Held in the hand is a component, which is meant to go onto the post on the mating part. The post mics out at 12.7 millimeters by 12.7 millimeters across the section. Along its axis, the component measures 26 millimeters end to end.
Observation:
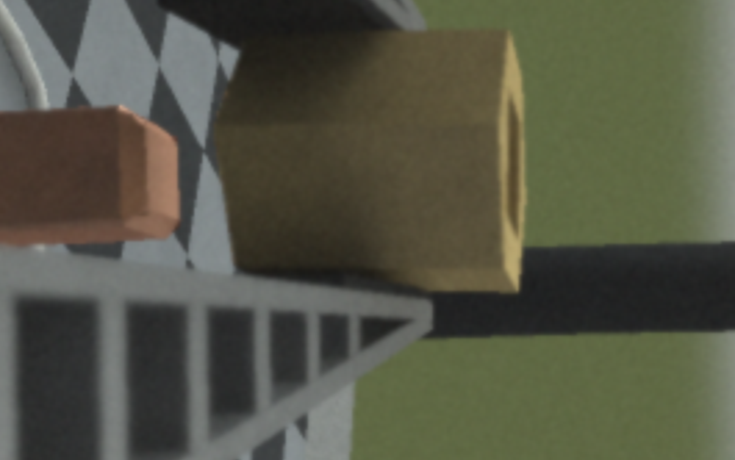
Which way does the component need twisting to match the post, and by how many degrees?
Counterclockwise, 5°
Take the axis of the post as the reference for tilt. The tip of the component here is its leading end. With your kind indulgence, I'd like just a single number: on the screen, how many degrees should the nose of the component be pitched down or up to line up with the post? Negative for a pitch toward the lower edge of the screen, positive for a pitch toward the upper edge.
-2°
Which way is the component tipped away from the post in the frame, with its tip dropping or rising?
rising
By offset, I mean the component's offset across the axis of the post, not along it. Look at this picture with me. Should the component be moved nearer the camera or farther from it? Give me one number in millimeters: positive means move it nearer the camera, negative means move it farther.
-5.0 mm
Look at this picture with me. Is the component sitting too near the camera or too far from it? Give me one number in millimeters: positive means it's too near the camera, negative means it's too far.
+5.0 mm
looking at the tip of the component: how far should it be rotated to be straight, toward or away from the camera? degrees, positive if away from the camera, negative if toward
-3°
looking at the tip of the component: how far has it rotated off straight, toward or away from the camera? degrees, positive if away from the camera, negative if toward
+3°
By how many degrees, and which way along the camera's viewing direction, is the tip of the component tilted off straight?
3° away from the camera
